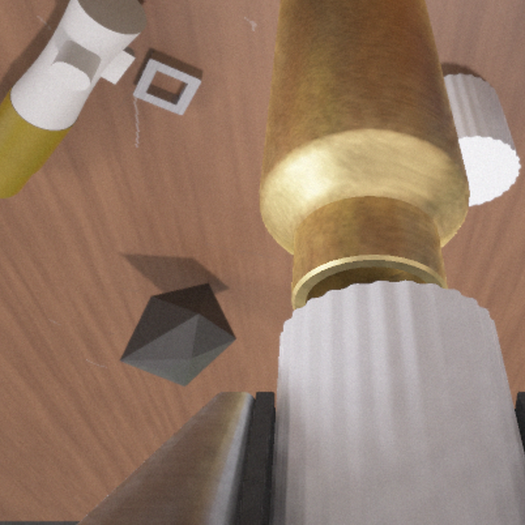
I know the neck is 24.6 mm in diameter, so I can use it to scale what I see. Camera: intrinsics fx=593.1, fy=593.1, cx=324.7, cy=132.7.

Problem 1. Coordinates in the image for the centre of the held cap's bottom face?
(387, 340)

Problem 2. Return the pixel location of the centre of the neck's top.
(370, 304)

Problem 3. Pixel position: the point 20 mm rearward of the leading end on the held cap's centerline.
(399, 492)

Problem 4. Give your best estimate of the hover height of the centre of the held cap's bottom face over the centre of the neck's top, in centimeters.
0.6 cm

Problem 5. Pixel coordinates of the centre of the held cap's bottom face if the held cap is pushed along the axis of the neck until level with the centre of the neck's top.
(384, 303)

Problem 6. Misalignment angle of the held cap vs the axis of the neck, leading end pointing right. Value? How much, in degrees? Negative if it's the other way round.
0

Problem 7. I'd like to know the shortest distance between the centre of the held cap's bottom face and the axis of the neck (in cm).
0.2 cm
